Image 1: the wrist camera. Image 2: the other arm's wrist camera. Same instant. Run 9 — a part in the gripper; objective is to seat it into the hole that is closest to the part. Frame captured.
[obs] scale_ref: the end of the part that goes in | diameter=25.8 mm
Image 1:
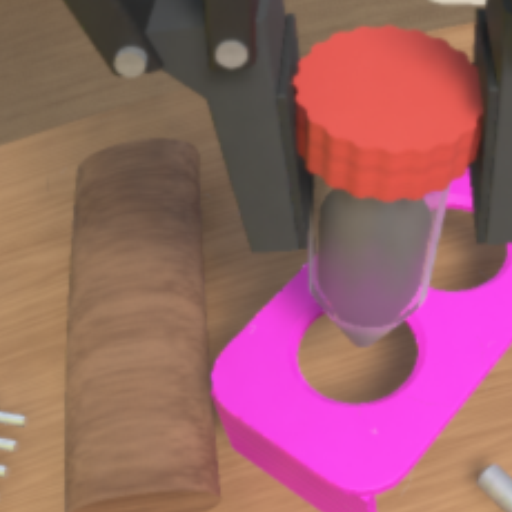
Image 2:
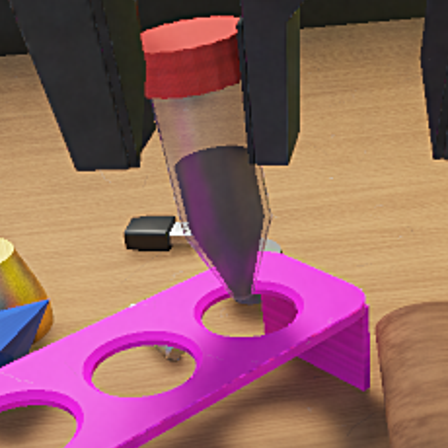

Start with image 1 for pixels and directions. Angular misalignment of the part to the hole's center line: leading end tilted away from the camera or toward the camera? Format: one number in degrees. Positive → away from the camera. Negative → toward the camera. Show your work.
Leading end at (362, 335)
50 mm back along its center line: (378, 192)
If it were straight, that would be at (349, 190)
The difference has a component of 3.3 px toward the camera
At about 3.88 px/mm, that's 3.3 / 3.88 = 0.9 mm
Its top leans asin(0.9 / 50) = 1° that way, so its leading end points away from the camera
So: 1

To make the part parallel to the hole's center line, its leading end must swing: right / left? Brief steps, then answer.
Leading end at (362, 335)
50 mm back along its center line: (378, 192)
If it were straight, that would be at (349, 190)
The difference has a component of 28.8 px right
At about 5.34 px/mm, that's 28.8 / 5.34 = 5.4 mm
Its top leans asin(5.4 / 50) = 6° that way, so its leading end points left
So: Right

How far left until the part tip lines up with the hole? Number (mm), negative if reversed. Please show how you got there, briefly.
Leading end at (362, 335), hole at (356, 346)
Gap along the axis ≈ 4.3 mm
Pushed straight in, it lands at (363, 345)
Its miss has a component of 6.2 px right
Scale that way ≈ 4.21 px/mm
Offset = 6.2 / 4.21 = 1.5 mm
So: 1.5

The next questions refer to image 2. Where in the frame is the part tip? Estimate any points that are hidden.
(242, 295)

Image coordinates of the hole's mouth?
(248, 307)

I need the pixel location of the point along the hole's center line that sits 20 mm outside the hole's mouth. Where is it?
(243, 248)

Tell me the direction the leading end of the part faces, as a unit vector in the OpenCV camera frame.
[0.15, 0.83, 0.53]

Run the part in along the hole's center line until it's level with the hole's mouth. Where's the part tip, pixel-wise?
(244, 307)

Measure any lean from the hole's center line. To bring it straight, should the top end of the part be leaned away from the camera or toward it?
Lean it 2 degrees toward the camera.
